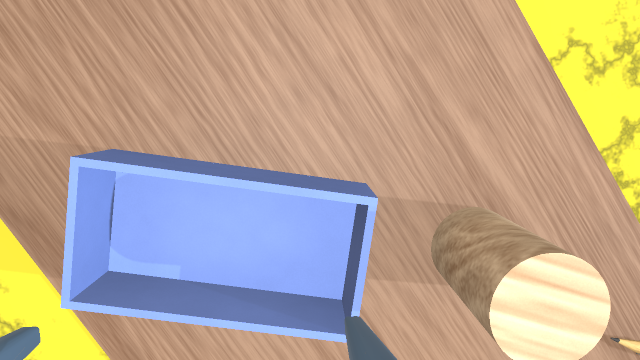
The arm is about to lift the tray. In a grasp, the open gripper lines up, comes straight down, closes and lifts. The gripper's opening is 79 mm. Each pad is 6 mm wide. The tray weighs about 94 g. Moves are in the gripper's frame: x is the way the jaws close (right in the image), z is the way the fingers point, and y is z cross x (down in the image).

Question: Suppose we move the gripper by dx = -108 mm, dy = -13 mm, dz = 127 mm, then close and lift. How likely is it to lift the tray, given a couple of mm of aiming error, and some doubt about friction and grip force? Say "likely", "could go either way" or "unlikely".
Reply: likely
